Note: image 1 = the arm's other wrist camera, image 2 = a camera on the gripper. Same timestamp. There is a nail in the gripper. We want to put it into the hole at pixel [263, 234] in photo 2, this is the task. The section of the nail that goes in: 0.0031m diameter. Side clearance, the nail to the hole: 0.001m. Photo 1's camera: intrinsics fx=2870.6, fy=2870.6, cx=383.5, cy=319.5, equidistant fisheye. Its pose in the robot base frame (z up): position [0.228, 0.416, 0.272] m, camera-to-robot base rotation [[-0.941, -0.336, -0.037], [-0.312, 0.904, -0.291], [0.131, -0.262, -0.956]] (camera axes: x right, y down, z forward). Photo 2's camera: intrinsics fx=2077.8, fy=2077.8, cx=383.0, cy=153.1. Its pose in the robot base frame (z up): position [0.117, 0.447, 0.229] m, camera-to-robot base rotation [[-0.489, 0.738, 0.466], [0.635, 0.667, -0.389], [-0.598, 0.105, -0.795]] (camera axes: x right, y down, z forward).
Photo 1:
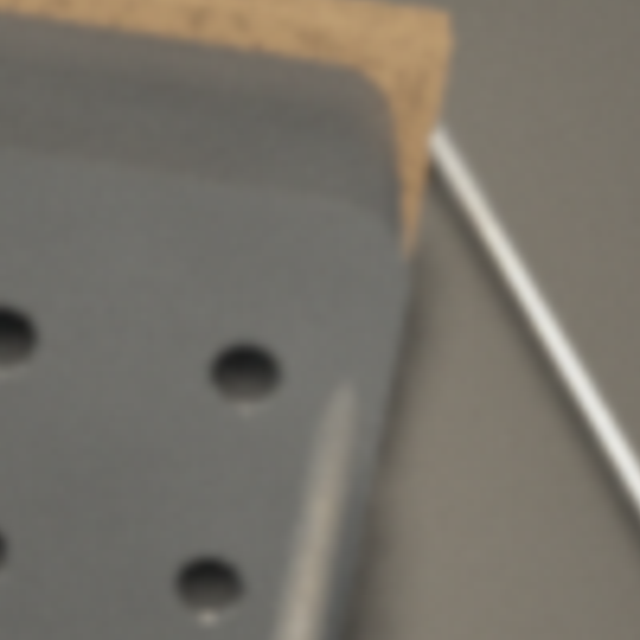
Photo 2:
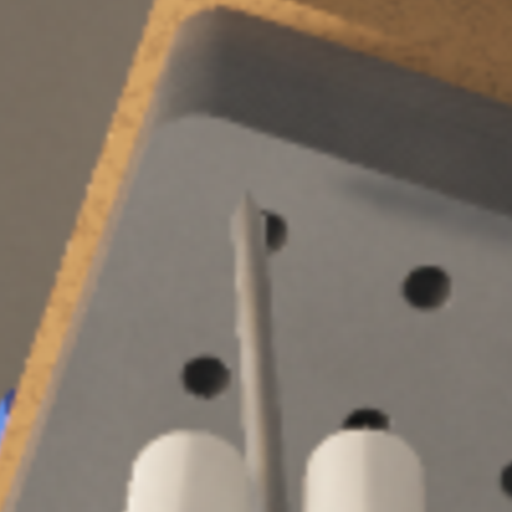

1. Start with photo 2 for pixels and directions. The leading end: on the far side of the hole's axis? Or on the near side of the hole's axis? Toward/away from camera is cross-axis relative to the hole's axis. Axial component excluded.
near side
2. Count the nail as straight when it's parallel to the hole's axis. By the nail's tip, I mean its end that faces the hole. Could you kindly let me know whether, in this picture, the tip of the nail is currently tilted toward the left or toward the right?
The tip is tilted toward the left.
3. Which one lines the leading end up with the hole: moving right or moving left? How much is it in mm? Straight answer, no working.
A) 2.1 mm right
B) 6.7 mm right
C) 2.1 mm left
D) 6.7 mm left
A
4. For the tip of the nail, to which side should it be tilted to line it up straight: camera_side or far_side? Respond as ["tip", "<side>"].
["tip", "far_side"]
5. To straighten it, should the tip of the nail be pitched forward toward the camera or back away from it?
The tip should be pitched back away from the camera.
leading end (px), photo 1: [347, 384]
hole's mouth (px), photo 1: [245, 377]
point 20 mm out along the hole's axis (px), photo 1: [239, 504]
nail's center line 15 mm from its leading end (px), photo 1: [324, 502]
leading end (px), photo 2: [247, 193]
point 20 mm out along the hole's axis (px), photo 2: [253, 328]
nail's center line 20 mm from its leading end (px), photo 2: [255, 313]
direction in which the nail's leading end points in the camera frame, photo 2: [-0.09, -0.52, 0.85]
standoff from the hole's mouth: 6.7 mm
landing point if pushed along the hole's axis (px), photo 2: [251, 165]
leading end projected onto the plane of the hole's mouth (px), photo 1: [346, 345]
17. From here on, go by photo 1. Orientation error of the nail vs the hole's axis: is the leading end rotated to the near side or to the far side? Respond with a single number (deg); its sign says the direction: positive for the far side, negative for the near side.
-6
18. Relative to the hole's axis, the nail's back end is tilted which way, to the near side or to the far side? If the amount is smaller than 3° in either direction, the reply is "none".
far side
